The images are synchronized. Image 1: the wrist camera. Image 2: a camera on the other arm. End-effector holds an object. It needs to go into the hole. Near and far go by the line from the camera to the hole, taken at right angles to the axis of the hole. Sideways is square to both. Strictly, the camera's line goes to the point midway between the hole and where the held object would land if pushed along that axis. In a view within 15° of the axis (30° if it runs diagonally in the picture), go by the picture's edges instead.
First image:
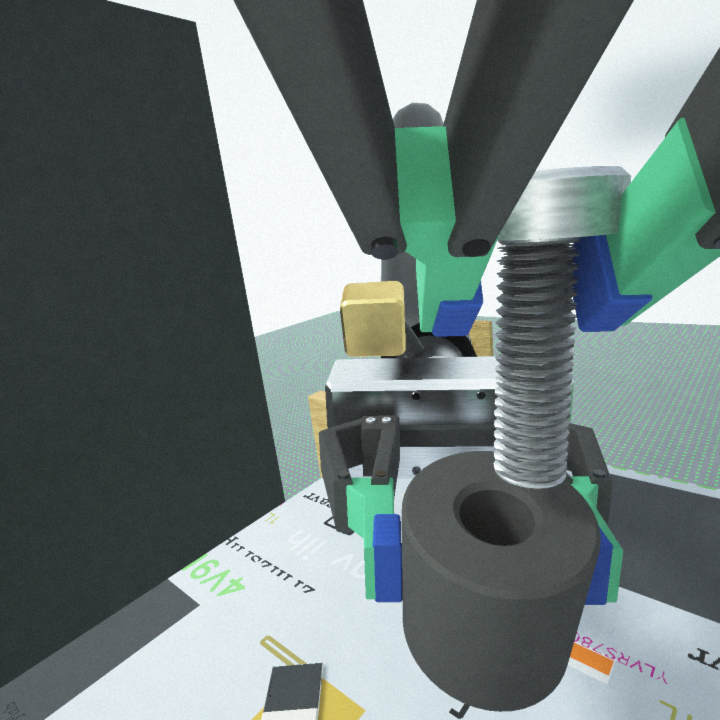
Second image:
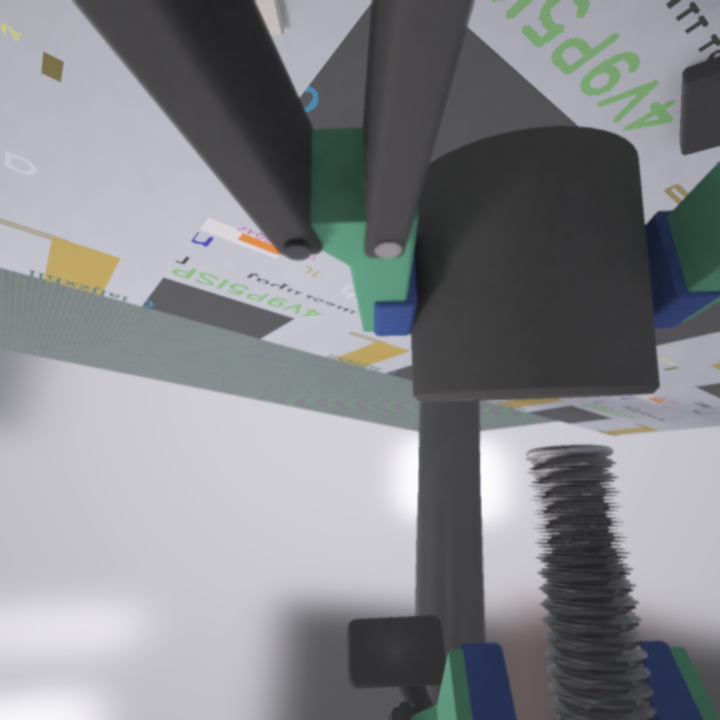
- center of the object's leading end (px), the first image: (529, 471)
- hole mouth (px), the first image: (497, 511)
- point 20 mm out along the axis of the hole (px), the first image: (503, 457)
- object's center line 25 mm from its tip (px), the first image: (532, 388)
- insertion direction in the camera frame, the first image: [0.05, 0.88, 0.48]
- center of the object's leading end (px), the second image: (568, 449)
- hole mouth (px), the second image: (525, 398)
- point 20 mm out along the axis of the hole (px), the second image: (531, 480)
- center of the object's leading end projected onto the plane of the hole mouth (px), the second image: (564, 396)
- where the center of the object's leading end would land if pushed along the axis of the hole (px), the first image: (524, 504)

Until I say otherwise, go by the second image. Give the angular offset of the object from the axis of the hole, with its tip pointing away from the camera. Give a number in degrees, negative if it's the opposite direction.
12.1

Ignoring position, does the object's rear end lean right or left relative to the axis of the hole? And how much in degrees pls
2.7 degrees right

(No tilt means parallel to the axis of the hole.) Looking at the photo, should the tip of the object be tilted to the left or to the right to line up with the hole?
To the right.

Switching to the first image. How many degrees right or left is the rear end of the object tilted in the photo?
5.4° left.
